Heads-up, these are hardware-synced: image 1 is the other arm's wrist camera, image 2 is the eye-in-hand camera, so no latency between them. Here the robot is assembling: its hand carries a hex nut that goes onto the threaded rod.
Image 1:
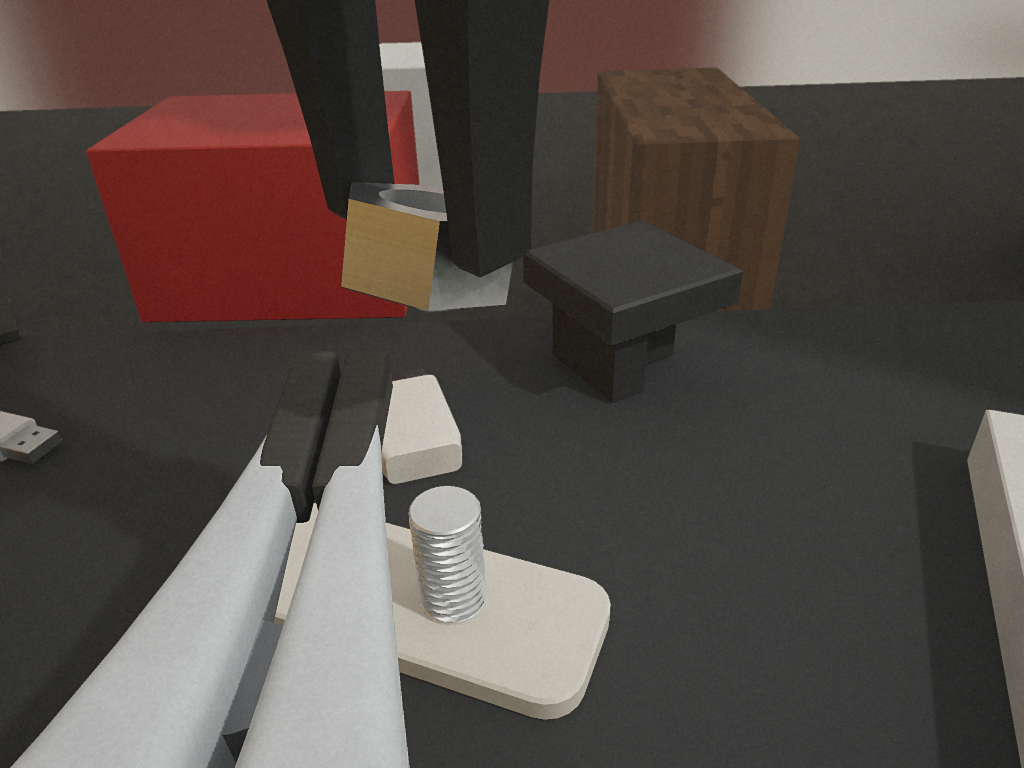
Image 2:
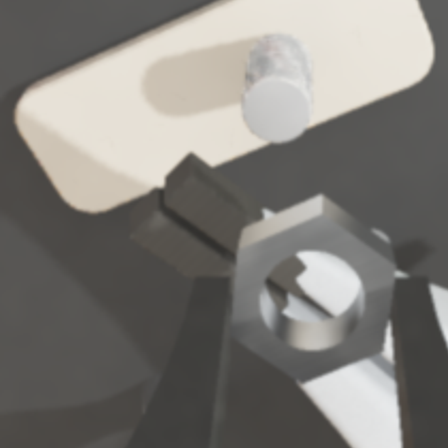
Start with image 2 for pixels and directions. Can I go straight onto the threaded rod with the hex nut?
Not yet. Tilt the hex nut's back end 15° away from the camera, pivoting on its leading end. Move the hex nut 0.8 cm left and 0.5 cm toward the camera. Then guide it straight on.
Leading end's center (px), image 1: (422, 284)
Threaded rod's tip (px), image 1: (444, 508)
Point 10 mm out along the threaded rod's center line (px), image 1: (440, 472)
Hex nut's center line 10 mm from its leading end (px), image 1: (430, 223)
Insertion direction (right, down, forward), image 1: [0.03, 0.83, 0.55]
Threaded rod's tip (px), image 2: (276, 111)
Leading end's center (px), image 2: (312, 276)
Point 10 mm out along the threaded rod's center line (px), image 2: (275, 130)
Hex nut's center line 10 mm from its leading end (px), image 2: (312, 294)
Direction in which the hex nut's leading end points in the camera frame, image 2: [0.01, -0.32, 0.95]
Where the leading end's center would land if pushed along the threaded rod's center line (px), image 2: (312, 135)
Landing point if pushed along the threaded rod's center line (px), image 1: (447, 539)
